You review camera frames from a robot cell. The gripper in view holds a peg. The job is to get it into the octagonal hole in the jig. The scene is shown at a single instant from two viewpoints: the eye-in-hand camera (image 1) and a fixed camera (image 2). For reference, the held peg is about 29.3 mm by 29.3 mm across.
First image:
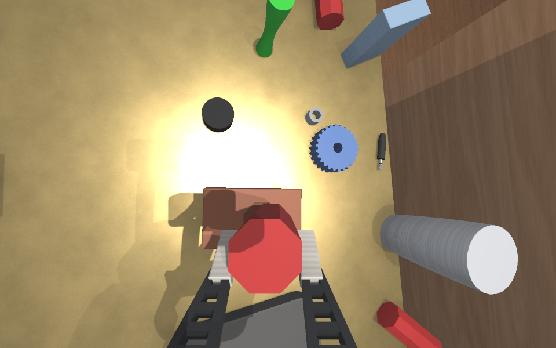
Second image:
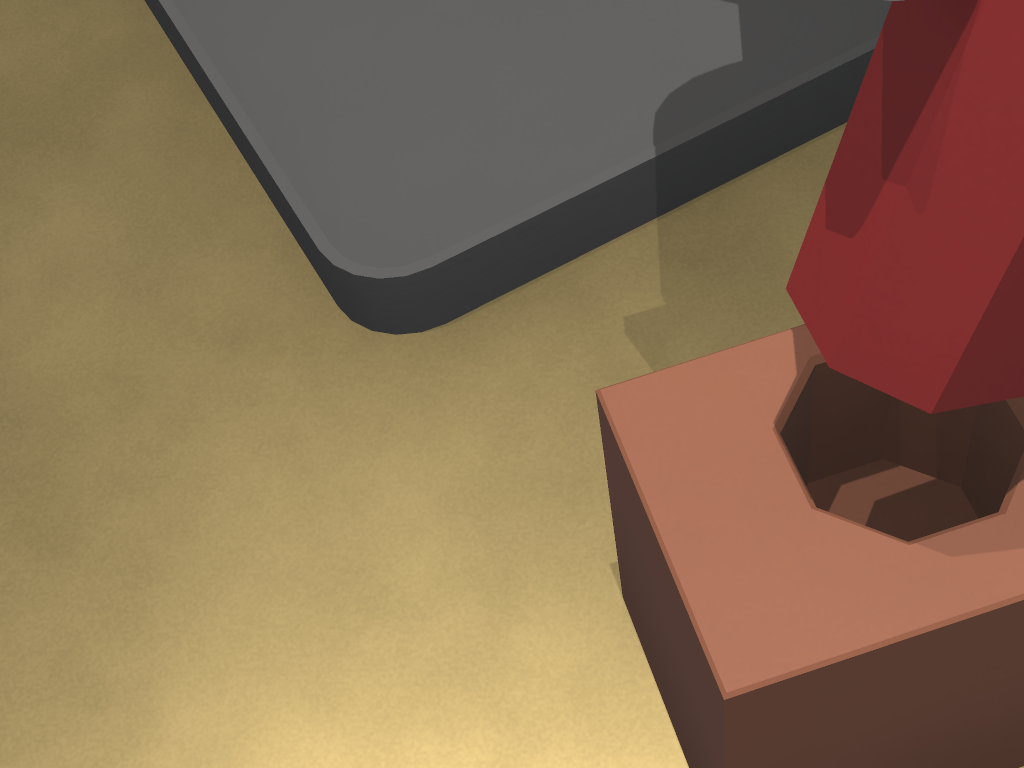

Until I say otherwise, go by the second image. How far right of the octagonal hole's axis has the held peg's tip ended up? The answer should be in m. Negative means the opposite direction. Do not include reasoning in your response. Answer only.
-0.0003
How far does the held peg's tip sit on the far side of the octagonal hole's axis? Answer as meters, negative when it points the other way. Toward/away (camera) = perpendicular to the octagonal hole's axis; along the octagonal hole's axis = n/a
-0.0022
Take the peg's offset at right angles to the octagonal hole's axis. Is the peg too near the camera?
Yes
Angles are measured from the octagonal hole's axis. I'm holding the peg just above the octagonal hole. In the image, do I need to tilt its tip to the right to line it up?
Yes
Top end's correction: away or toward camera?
toward
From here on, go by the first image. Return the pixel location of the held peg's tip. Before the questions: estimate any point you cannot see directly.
(270,224)
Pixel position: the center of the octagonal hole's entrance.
(261,220)
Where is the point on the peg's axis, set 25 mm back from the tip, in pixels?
(269,230)
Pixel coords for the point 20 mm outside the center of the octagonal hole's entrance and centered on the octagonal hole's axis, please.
(266,224)
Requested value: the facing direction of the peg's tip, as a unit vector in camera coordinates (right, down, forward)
[0.00, 0.05, 1.00]
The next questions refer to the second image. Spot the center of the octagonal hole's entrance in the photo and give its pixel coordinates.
(903,431)
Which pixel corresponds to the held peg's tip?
(919,308)
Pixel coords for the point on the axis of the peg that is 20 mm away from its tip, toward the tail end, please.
(979,183)
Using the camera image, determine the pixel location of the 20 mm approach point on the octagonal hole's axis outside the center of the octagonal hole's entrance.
(917,341)
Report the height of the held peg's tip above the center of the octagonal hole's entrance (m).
0.0292 m
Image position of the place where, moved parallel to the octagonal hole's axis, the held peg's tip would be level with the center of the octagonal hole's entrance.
(899,445)
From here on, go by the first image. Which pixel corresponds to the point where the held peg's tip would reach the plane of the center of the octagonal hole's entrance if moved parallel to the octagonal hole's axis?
(263,218)
